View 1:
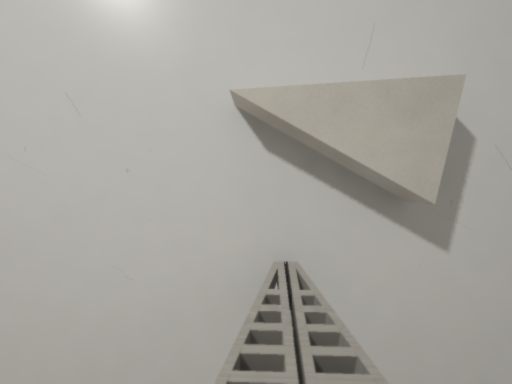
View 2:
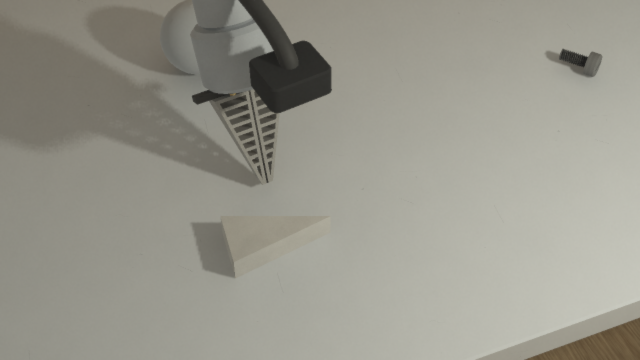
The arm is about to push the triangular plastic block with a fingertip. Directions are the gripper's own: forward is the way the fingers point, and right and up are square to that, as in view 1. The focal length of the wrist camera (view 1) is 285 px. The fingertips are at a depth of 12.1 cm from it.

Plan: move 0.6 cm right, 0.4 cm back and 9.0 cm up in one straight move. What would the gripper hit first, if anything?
Nothing
